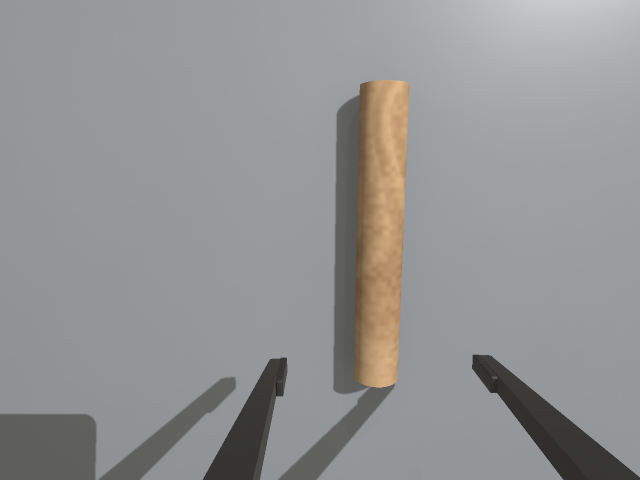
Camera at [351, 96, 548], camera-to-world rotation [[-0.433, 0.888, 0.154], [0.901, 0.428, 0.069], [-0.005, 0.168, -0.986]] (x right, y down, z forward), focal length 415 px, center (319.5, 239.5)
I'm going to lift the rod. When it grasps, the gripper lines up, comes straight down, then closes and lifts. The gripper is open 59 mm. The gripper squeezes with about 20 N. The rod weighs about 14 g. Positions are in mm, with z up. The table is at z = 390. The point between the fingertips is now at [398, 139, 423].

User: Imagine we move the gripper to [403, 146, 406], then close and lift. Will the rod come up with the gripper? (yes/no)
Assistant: no

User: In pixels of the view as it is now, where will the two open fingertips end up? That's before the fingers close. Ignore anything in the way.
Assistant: [301, 359] and [463, 356]
